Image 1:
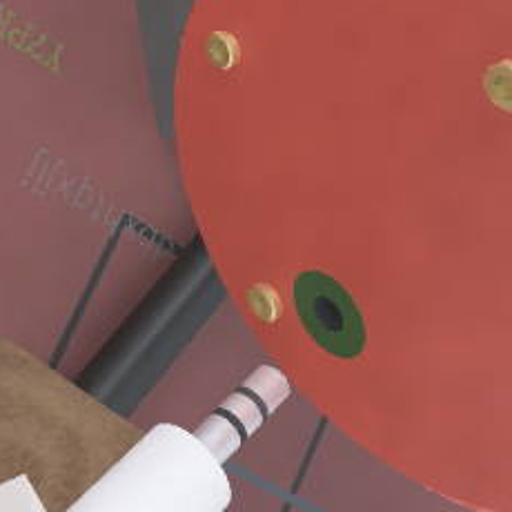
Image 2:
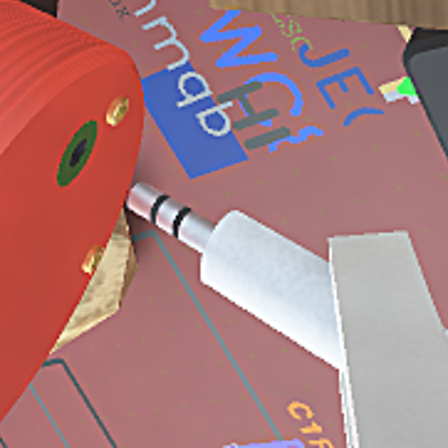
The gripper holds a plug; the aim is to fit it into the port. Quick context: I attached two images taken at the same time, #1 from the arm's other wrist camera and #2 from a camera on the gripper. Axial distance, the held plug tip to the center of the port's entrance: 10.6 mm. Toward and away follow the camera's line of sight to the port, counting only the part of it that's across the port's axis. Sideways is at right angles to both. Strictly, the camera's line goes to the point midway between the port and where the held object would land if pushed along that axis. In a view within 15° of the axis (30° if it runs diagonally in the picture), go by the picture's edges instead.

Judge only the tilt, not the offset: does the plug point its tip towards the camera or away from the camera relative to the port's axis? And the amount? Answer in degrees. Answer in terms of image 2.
away, 14 degrees

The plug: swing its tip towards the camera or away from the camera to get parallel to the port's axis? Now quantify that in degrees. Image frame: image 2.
towards, 14 degrees

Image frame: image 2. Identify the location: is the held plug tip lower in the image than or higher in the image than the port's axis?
lower

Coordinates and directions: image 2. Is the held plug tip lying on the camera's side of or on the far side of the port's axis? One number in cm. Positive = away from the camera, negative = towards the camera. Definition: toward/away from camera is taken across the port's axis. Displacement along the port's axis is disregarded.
-0.3

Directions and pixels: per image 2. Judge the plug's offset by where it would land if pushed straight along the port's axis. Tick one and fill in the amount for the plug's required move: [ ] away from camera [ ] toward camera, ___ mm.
Away from camera, 3 mm
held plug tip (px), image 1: (276, 378)
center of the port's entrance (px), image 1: (328, 313)
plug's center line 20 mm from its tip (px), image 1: (148, 507)
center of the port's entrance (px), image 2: (77, 152)
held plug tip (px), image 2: (133, 193)
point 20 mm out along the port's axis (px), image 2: (207, 221)
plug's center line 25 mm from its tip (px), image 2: (302, 295)
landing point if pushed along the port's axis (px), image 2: (65, 156)
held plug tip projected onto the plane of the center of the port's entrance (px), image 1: (355, 340)

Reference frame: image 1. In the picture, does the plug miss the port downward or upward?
It misses downward in the picture.

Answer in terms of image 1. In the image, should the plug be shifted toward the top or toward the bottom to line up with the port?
Toward the top

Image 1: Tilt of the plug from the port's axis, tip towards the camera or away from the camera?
away

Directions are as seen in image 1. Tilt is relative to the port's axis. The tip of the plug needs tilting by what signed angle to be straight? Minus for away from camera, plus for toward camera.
+4°
